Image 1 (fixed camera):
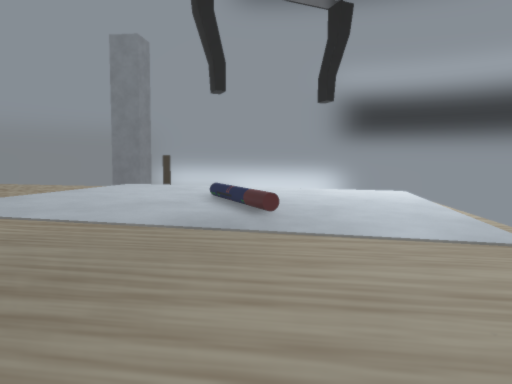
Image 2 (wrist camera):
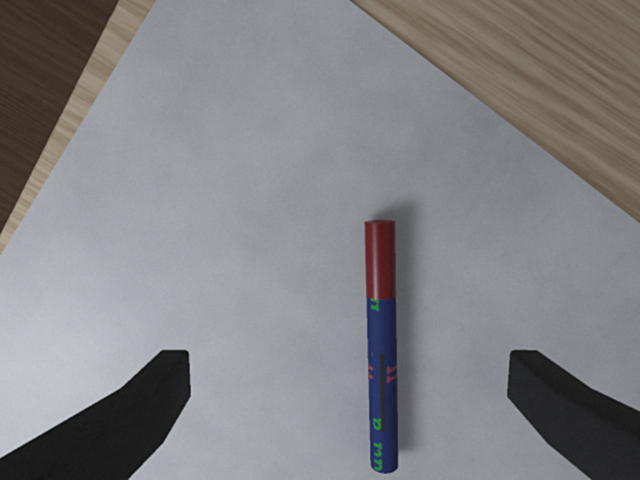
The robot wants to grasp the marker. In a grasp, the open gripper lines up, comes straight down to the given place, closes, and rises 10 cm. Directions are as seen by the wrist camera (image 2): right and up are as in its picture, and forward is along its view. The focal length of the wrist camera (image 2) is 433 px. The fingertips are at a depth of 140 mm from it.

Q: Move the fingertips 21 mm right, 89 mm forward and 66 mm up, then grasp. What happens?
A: The fingers miss it, and close on air.

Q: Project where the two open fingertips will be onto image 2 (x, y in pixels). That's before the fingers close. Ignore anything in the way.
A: (281, 198) and (475, 198)

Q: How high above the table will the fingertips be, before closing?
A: 4 mm

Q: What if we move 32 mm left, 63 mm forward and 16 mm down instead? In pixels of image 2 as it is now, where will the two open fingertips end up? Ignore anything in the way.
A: (162, 367) and (381, 367)
